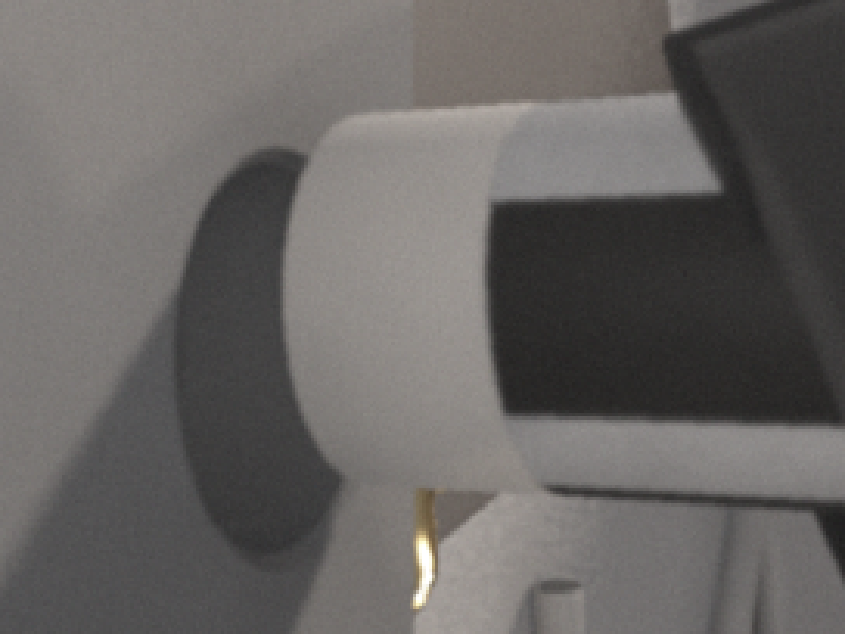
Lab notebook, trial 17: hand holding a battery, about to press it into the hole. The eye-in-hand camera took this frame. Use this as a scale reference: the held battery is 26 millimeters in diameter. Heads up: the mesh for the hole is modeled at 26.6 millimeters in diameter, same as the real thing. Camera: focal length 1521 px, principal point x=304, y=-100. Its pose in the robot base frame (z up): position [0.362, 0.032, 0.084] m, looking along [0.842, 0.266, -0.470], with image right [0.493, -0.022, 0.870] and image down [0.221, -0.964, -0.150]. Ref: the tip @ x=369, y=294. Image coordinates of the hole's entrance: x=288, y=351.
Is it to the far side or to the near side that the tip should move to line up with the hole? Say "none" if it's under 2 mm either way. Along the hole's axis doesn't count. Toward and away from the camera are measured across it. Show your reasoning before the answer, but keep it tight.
Tip at x=369, y=294, hole at x=288, y=351
Gap along the axis ≈ 4.0 mm
Pushed straight in, it lands at x=321, y=295
Its miss has a component of 34.0 px to the far side
Scale that way ≈ 6.79 px/mm
Offset = 34.0 / 6.79 = 5.0 mm
Answer: Near side
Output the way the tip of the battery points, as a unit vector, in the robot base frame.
[0.00, 0.02, -1.00]
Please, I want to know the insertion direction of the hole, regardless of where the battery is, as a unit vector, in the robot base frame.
[0.00, 0.00, -1.00]
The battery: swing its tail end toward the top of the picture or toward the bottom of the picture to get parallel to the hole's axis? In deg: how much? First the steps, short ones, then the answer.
Tip at x=369, y=294
20 mm back along its center line: x=635, y=292
If it were straight, that would be at x=635, y=285
The difference has a component of 6.4 px toward the bottom of the picture
At about 15.5 px/mm, that's 6.4 / 15.5 = 0.4 mm
Its tail end leans asin(0.4 / 20) = 1° that way, so its tip points toward the top of the picture
Answer: Up, 1°
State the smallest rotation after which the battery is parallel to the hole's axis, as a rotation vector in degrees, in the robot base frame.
[-1, 0, 0]
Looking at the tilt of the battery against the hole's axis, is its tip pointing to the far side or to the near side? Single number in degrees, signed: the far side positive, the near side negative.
0
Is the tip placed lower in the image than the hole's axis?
No
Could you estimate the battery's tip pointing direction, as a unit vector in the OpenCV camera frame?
[-0.87, 0.13, 0.48]
